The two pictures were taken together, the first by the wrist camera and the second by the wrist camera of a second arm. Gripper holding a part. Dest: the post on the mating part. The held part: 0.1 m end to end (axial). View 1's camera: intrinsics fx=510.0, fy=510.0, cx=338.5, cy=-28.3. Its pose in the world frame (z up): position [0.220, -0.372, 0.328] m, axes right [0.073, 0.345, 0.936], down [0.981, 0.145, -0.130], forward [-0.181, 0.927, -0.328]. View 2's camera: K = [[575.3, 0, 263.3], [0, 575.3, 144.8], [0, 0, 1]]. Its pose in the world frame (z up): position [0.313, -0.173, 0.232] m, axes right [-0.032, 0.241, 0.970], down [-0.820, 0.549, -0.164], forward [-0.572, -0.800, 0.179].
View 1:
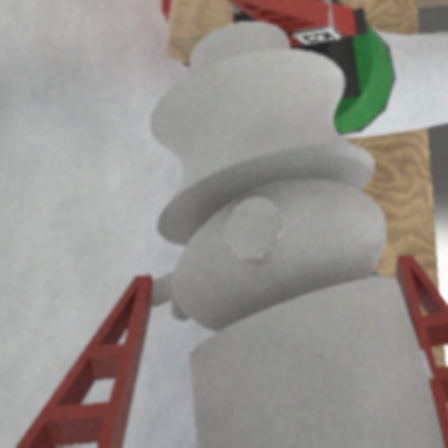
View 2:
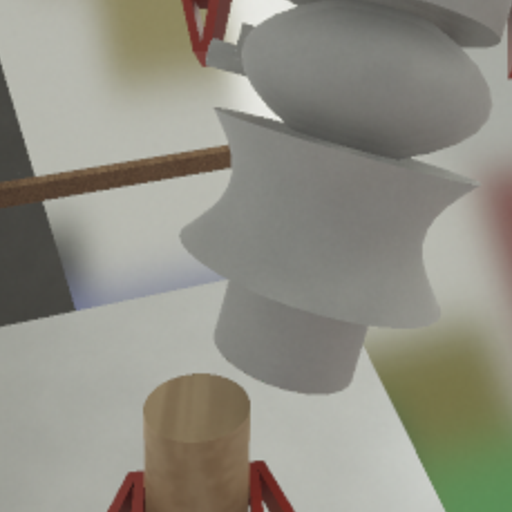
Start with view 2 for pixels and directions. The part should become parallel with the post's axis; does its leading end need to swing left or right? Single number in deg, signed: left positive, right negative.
-14

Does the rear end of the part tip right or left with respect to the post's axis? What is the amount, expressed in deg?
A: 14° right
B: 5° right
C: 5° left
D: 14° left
A

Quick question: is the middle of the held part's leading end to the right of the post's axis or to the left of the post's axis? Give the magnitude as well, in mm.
Right, 16 mm

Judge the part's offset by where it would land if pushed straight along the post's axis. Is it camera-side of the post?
No.

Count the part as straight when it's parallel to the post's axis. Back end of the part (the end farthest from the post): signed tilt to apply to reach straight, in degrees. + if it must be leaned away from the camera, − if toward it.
-6°

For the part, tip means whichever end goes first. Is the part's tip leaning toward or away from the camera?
It's leaning toward the camera.
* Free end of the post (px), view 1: (198, 51)
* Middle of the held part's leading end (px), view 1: (240, 52)
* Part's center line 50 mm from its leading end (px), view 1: (278, 228)
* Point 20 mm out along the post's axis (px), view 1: (193, 113)
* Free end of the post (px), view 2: (197, 404)
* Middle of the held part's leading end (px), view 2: (282, 354)
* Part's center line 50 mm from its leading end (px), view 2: (353, 111)
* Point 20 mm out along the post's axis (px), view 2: (197, 306)
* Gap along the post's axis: 6 mm
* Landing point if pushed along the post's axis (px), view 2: (281, 381)
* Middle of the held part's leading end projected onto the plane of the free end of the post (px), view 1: (241, 33)

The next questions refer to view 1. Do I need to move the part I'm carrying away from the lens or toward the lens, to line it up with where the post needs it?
I need to move it away from the lens.
